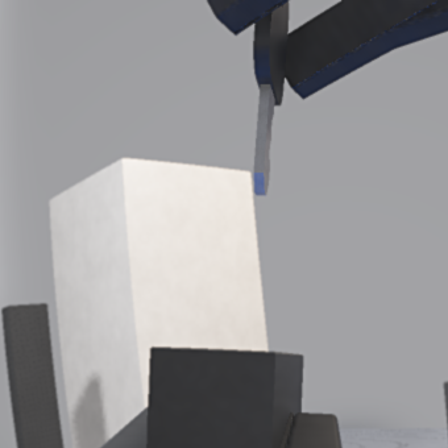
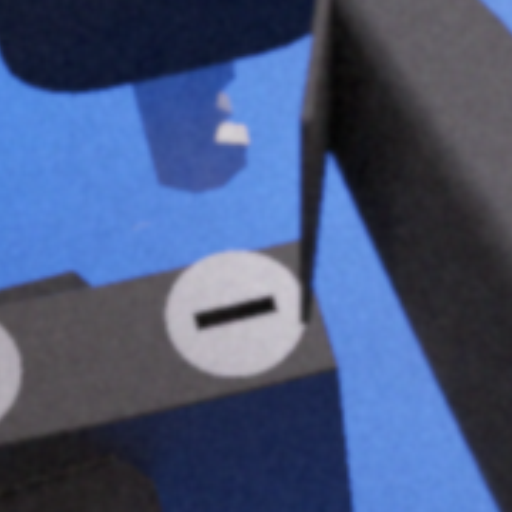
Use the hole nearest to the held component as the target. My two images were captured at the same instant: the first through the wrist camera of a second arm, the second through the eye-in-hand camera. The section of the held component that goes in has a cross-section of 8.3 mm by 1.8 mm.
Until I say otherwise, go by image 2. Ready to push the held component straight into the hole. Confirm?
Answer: Yes. It's lined up and straight, so slide it straight in.

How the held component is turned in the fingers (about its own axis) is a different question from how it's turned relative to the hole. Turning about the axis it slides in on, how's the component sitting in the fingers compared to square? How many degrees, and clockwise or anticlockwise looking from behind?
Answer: 18 degrees anticlockwise

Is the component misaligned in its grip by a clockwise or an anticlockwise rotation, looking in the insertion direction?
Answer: Anticlockwise

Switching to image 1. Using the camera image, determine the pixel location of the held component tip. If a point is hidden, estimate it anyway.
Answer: (260,194)

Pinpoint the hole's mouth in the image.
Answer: (251,352)

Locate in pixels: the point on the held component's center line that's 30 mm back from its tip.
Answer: (271,44)

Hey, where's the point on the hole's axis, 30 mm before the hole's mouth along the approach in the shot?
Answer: (260,186)

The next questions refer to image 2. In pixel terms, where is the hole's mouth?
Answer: (235,312)

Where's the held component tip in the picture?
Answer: (207,182)

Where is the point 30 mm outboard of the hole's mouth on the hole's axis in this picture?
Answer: (203,173)

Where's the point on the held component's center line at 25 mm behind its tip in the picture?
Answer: (172,20)

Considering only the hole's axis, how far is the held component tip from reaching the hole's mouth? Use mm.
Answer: 28.5 mm

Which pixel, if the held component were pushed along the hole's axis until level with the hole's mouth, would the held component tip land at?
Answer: (236,313)

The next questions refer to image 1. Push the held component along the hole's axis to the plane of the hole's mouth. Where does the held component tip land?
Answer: (251,352)
